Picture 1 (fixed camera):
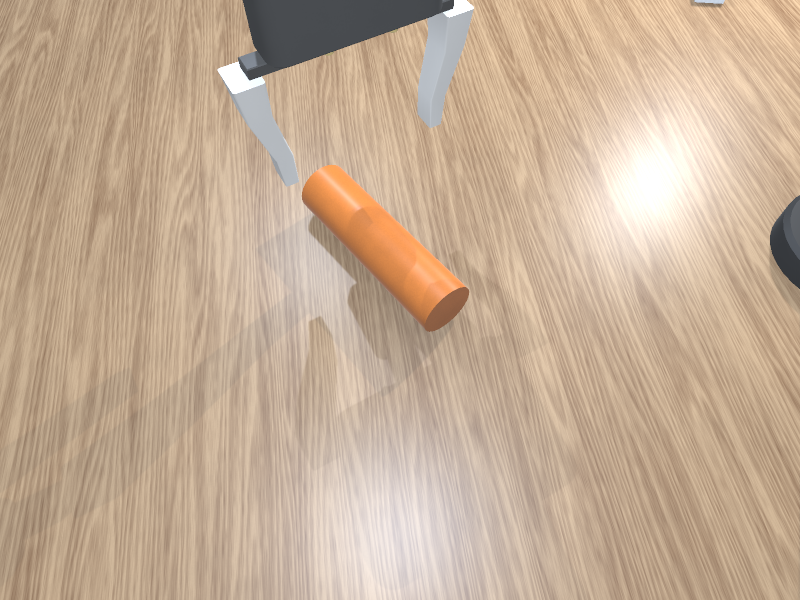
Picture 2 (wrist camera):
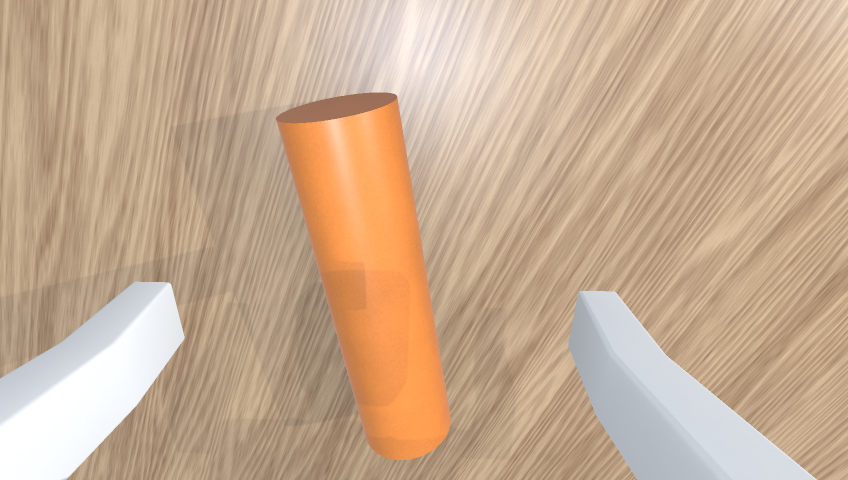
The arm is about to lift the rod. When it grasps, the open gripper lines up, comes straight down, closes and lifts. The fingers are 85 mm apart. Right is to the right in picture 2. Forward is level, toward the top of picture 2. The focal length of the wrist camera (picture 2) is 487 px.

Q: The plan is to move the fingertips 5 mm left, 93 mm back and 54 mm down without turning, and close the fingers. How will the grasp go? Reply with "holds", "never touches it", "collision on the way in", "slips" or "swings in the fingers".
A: holds
